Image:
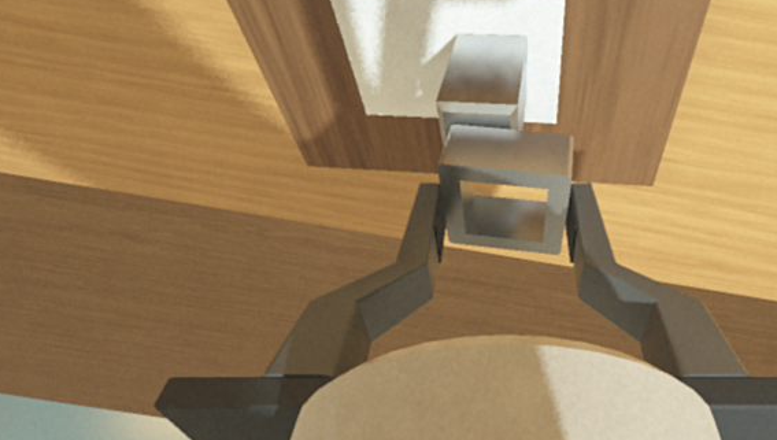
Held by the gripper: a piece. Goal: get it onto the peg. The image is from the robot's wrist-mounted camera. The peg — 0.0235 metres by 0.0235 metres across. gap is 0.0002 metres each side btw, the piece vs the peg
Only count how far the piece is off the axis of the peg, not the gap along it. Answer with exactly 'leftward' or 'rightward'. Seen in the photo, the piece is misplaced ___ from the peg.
rightward
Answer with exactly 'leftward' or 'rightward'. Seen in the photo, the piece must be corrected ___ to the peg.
leftward
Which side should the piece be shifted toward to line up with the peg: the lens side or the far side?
the lens side
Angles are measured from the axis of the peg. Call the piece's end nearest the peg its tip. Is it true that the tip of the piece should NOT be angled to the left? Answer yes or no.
no
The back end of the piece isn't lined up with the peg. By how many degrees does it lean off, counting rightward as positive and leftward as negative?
-2°
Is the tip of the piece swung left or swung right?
It's swung right.
